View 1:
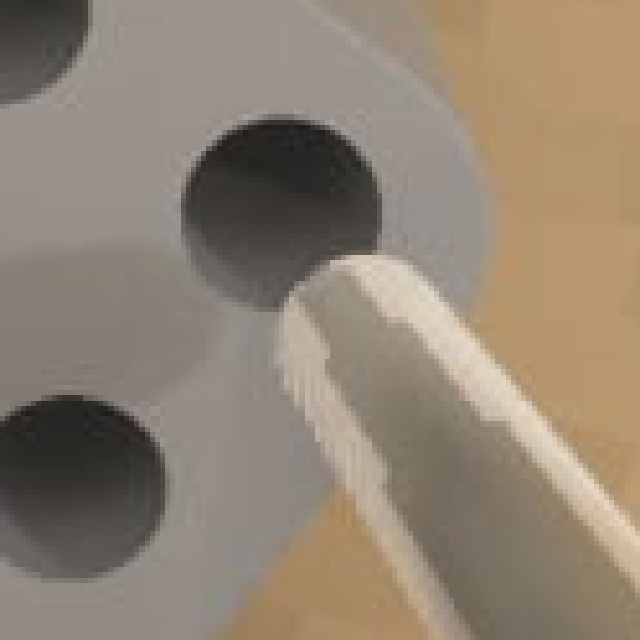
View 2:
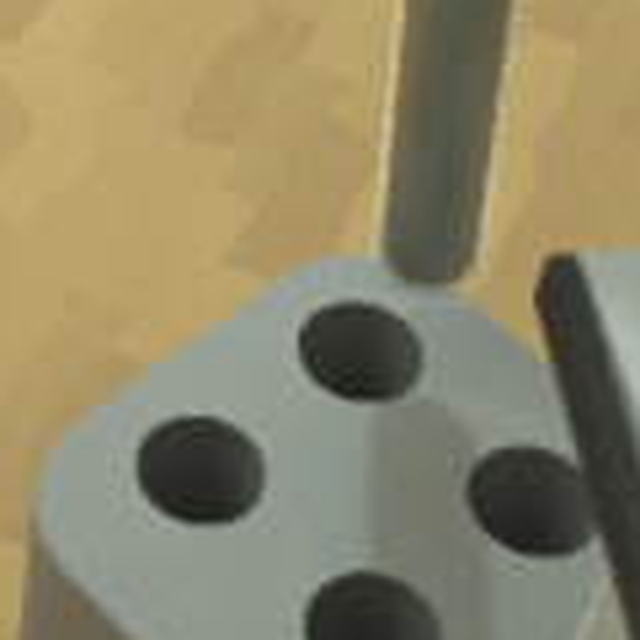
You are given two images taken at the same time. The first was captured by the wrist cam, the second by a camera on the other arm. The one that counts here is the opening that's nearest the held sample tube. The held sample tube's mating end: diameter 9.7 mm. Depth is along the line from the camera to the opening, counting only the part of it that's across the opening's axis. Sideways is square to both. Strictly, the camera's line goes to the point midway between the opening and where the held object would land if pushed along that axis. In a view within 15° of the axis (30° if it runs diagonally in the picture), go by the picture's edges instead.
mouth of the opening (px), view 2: (360, 351)
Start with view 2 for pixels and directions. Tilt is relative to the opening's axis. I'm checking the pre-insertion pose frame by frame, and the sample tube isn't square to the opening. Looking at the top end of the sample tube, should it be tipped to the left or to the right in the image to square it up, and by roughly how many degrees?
To the right, about 7°
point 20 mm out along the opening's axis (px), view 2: (398, 212)
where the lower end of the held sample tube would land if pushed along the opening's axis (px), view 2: (407, 328)
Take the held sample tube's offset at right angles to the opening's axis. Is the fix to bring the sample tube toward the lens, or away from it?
Toward the lens, 4.1 mm.
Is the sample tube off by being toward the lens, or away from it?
Away from the lens, 4.1 mm.
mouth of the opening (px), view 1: (281, 216)
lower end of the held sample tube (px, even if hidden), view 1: (360, 338)
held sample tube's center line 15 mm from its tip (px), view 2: (441, 140)
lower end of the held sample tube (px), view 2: (426, 262)
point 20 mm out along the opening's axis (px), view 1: (306, 333)
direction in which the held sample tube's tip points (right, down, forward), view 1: [-0.19, -0.25, 0.95]
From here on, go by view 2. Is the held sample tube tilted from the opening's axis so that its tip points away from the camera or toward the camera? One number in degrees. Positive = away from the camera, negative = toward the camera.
-4
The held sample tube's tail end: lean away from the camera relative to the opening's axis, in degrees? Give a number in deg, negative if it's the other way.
4
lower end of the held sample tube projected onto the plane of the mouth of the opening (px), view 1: (345, 280)
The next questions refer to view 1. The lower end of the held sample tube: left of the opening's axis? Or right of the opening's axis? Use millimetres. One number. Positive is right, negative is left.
2.7
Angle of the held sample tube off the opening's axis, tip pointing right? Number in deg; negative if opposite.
-6
